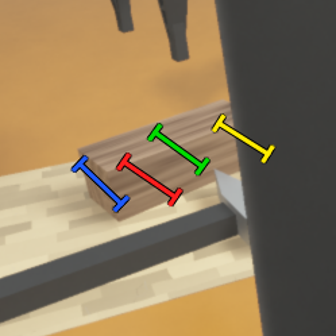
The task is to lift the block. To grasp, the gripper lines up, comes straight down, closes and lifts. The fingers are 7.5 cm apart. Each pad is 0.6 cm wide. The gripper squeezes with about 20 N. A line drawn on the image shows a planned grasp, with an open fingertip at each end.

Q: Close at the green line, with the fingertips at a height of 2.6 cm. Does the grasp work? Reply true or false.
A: true
